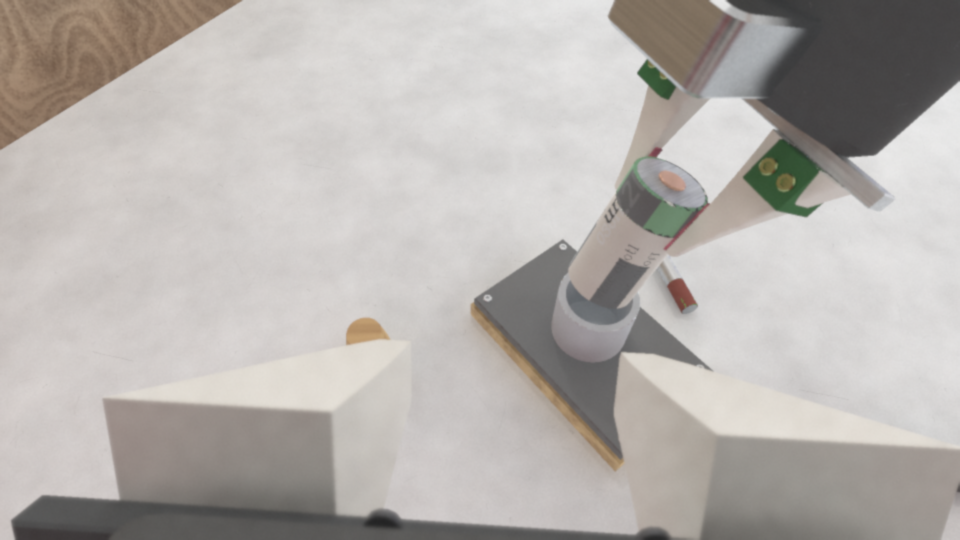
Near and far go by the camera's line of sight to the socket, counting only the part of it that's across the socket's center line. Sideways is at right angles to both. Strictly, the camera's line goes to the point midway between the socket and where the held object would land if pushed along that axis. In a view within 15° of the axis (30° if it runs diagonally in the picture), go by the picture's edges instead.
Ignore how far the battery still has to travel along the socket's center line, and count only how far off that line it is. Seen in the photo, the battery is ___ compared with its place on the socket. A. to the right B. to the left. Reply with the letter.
B
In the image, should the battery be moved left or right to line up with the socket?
Right
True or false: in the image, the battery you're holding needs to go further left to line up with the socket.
False
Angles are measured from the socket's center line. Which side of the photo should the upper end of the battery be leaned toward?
The left.
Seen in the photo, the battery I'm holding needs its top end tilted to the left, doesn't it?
Yes
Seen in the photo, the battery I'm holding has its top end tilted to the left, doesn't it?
No
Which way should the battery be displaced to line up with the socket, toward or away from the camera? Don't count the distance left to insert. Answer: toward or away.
away
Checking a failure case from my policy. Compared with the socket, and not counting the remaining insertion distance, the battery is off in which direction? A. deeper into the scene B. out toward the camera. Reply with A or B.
B
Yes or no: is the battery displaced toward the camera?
Yes
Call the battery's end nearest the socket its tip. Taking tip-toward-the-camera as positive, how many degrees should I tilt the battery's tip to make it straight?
-15 degrees
